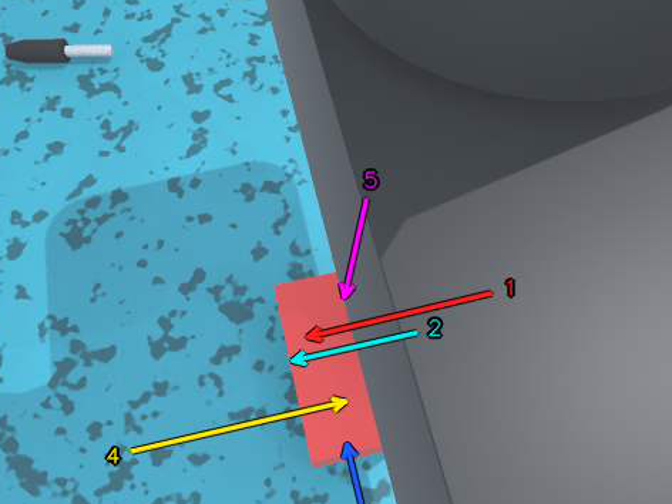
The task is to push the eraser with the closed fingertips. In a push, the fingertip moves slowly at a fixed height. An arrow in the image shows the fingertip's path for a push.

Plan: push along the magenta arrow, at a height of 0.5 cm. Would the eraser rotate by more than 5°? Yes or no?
No

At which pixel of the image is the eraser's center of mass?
(328, 366)

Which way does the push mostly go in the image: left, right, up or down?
down

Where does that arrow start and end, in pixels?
From (366, 200) to (344, 297)
